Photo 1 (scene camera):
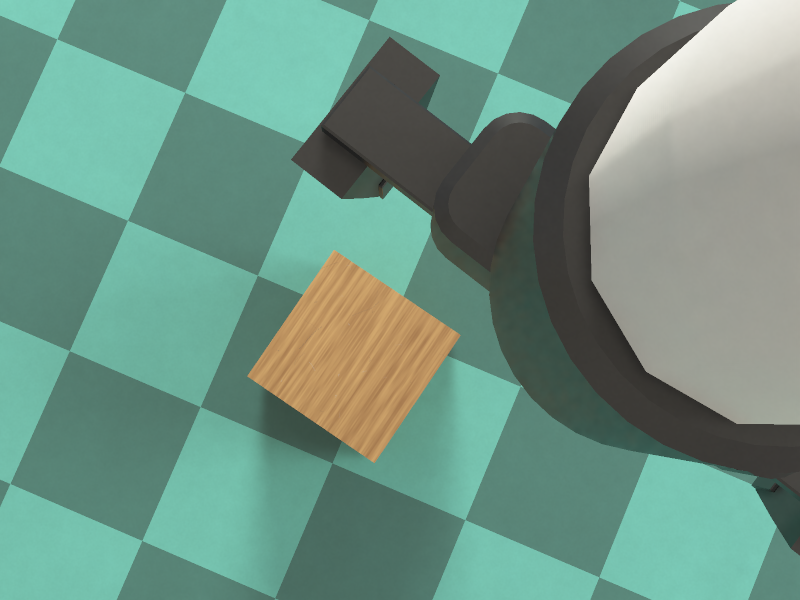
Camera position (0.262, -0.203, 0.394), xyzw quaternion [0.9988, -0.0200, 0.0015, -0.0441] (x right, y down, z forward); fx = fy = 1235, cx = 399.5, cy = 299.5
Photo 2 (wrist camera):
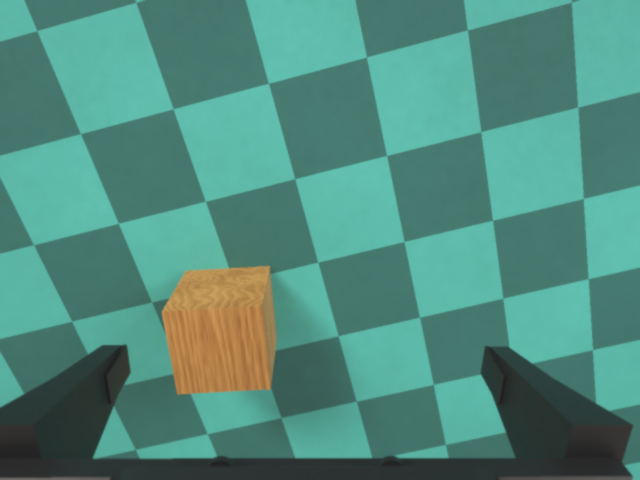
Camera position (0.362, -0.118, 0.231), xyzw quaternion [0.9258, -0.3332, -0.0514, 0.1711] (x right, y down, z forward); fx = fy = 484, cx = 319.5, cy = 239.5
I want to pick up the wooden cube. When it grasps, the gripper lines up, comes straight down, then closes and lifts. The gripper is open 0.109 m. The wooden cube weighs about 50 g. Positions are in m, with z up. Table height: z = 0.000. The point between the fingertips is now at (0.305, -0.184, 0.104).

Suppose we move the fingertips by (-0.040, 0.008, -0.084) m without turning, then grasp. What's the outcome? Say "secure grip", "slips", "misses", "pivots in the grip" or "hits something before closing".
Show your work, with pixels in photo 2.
Open fingertips: (120, 291) and (346, 293)
Their height above the table: 0.020 m
Way in: clear.
The fingers overlap it by 0.024 m from their tips.
Width at the pads: 0.043 m
Once gripped, the pads press on it head-on.
Weight: about 50 g
Center of mass: (226, 326), 0.020 m horizontally from the middle of where it's gripped
The pads can hold that.
Answer: secure grip
